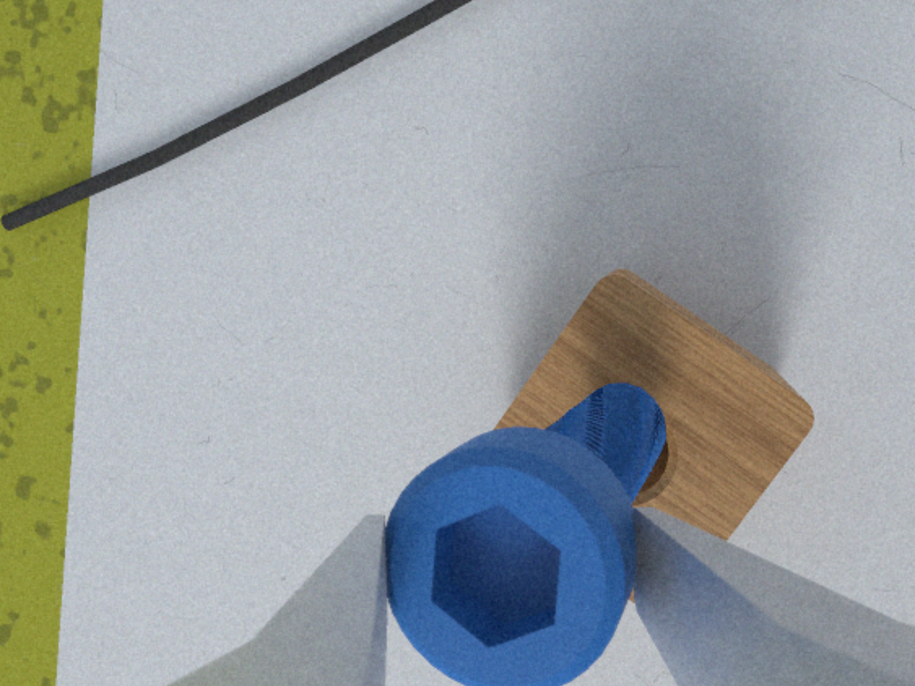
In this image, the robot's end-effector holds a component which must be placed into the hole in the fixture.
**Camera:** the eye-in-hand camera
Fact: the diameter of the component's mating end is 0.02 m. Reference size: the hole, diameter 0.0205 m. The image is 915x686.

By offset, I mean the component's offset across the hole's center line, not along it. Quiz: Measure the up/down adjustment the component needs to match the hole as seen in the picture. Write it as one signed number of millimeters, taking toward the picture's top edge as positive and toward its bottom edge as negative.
-7 mm
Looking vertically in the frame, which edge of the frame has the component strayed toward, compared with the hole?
The top edge
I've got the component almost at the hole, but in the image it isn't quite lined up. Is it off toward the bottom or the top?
top
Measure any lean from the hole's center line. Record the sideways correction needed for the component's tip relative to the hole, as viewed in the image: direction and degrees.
Left, 6°
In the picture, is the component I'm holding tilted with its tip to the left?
No
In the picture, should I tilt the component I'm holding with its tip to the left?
Yes
